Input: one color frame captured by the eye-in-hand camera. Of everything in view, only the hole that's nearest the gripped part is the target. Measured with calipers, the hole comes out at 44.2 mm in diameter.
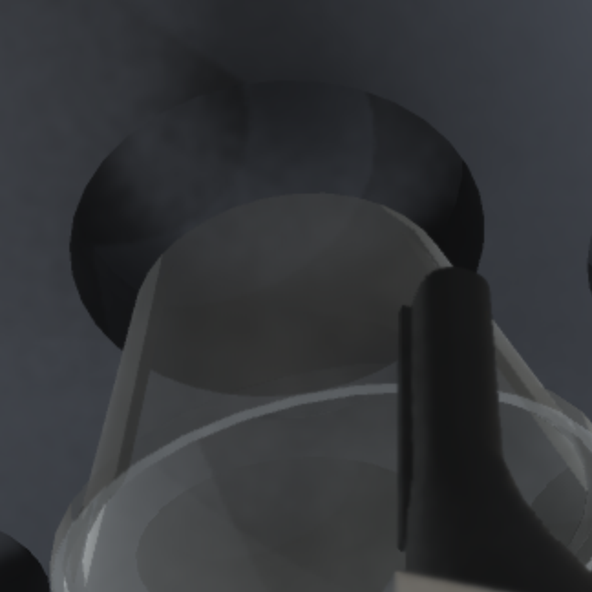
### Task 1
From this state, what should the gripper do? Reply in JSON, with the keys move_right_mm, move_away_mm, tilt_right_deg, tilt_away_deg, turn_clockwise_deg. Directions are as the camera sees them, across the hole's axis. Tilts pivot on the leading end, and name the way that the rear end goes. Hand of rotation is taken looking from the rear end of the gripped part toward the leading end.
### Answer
{"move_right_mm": -0.4, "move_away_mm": 0.7, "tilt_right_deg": -2, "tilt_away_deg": -2, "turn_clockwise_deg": 0}
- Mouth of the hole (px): (283, 259)
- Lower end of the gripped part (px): (296, 317)
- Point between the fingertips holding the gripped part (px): (331, 513)
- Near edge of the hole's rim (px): (255, 82)
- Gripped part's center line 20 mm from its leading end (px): (328, 474)
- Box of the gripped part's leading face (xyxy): [134, 193, 450, 417]
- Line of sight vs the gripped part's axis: 46.8 deg
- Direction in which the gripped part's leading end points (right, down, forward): [-0.20, -0.78, 0.59]
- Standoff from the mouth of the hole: 9.6 mm
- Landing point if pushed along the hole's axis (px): (286, 254)
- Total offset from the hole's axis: 0.8 mm
